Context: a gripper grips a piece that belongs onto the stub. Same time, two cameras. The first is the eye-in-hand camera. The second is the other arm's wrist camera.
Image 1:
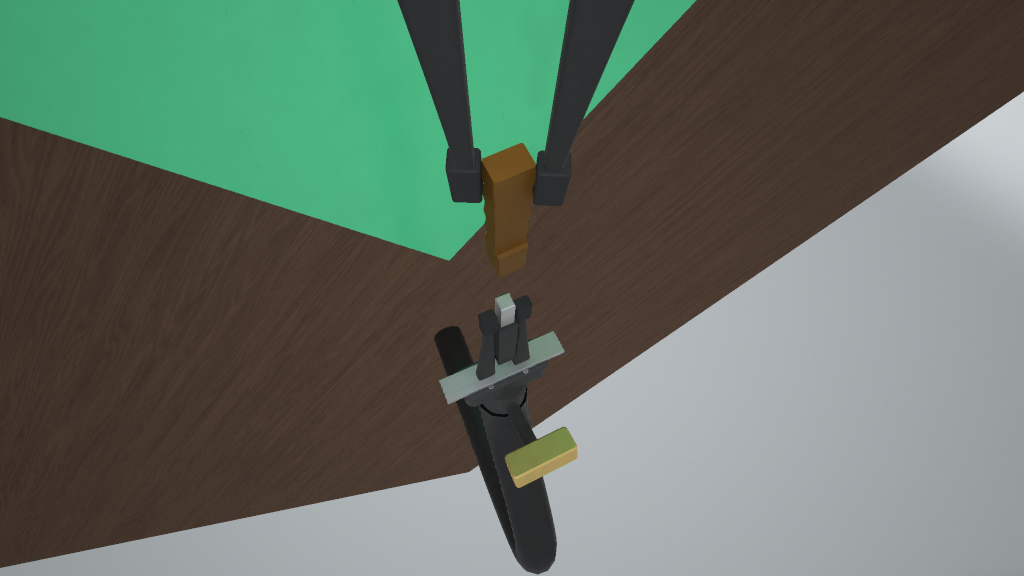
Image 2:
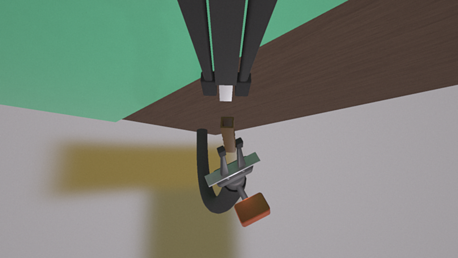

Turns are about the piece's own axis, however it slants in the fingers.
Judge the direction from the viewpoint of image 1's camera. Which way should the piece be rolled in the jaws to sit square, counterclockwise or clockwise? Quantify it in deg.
28° clockwise
